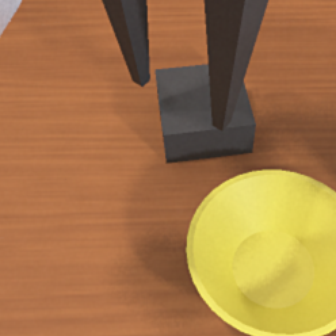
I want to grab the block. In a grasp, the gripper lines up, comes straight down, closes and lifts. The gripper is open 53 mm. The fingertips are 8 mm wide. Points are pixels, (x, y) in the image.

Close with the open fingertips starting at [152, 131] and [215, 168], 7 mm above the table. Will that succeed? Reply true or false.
false
